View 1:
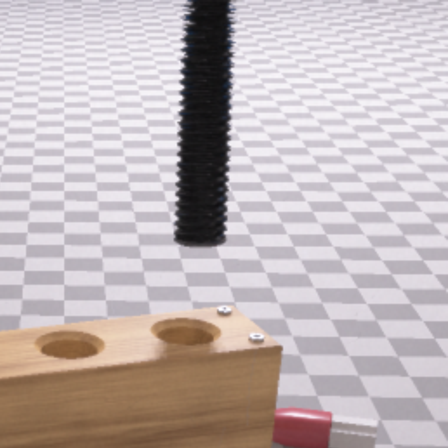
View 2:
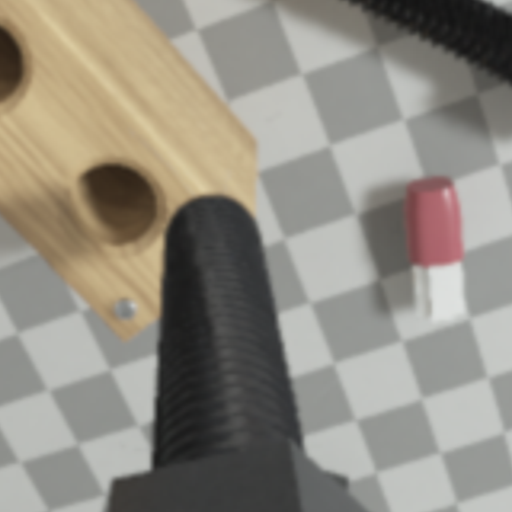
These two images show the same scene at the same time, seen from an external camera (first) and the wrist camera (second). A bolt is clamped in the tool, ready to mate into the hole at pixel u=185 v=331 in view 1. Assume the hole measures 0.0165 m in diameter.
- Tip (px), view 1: (199, 241)
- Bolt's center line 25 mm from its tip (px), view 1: (203, 157)
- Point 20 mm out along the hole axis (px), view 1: (190, 266)
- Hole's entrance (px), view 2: (111, 208)
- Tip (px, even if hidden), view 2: (212, 238)
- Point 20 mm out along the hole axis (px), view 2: (94, 252)
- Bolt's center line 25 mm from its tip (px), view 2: (216, 296)
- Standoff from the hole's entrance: 20.9 mm
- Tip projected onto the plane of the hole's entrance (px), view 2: (218, 193)
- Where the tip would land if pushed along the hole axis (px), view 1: (194, 306)
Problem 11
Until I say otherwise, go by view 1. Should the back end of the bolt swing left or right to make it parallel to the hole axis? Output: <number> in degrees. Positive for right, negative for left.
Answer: 2
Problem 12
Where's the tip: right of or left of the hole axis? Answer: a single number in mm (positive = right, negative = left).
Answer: 2.0
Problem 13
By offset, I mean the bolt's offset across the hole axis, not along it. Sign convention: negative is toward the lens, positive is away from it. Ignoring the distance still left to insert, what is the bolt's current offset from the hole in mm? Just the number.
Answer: 19.6
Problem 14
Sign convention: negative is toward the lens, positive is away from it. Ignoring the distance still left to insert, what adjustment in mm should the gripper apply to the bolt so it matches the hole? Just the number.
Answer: -19.6
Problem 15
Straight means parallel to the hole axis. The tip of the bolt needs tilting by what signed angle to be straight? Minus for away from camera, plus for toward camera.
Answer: -5°
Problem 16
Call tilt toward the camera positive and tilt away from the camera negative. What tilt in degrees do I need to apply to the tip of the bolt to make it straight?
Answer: -5°
